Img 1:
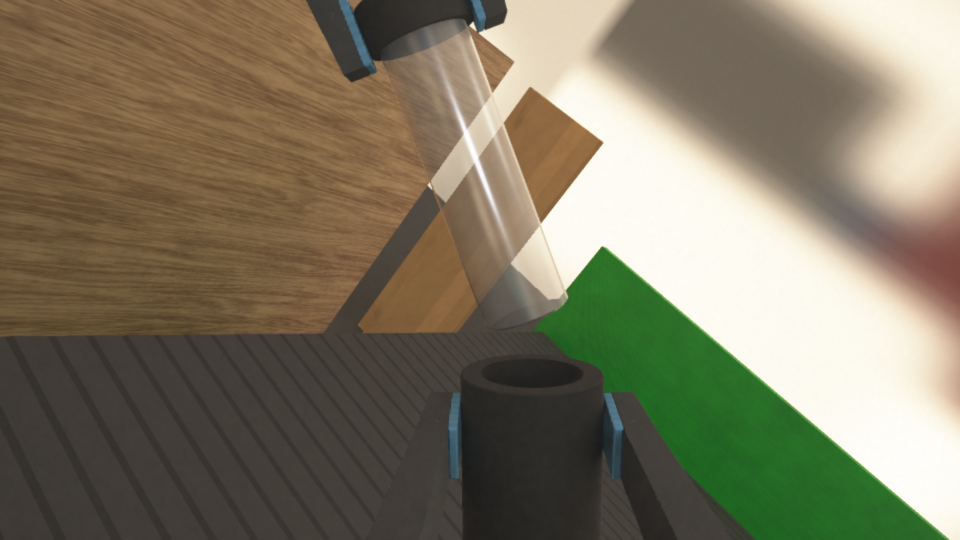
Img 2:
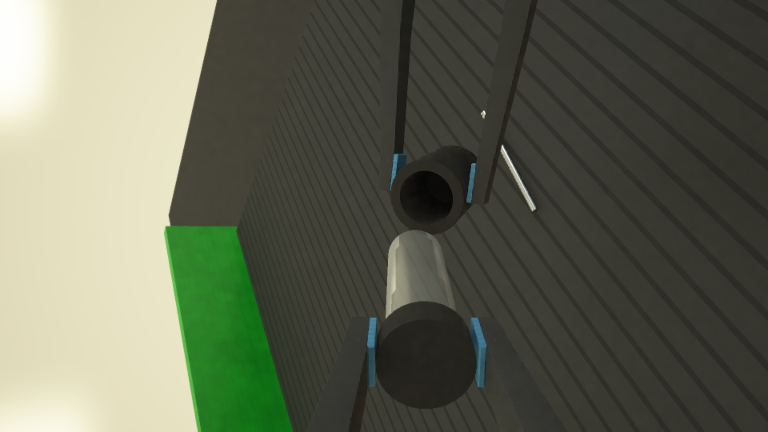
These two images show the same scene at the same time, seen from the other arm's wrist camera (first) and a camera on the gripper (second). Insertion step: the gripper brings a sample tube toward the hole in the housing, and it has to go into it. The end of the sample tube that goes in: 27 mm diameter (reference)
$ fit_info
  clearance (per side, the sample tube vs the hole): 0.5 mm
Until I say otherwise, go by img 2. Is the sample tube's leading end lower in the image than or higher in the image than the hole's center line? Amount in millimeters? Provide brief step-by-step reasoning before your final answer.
Tip at (415, 255), hole at (425, 198)
Gap along the axis ≈ 10.6 mm
Pushed straight in, it lands at (421, 248)
Its miss has a component of 50.7 px toward the bottom of the picture
Scale that way ≈ 1.87 px/mm
Offset = 50.7 / 1.87 = 27.1 mm
Final answer: Lower, 27.1 mm

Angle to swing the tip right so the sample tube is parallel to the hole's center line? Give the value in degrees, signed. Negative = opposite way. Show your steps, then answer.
Tip at (415, 255)
50 mm back along its center line: (419, 297)
If it were straight, that would be at (376, 293)
The difference has a component of 40.3 px right
At about 2.3 px/mm, that's 40.3 / 2.3 = 17.5 mm
Its back end leans asin(17.5 / 50) = 20° that way, so its tip points left
Final answer: 20
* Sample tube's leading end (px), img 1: (527, 314)
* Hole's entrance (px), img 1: (531, 372)
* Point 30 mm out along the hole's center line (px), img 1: (531, 262)
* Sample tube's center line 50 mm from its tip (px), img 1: (469, 162)
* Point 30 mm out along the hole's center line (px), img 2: (405, 213)
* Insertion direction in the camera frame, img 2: [0.37, -0.26, 0.89]
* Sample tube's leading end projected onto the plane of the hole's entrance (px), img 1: (527, 347)
